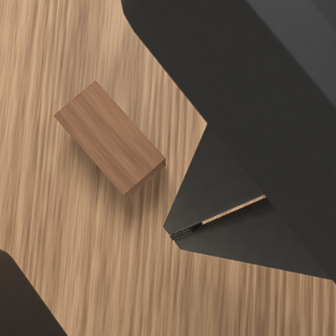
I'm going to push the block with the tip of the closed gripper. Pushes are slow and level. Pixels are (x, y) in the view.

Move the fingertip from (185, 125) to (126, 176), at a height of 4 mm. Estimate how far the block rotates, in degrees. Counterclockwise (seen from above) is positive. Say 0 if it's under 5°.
-41
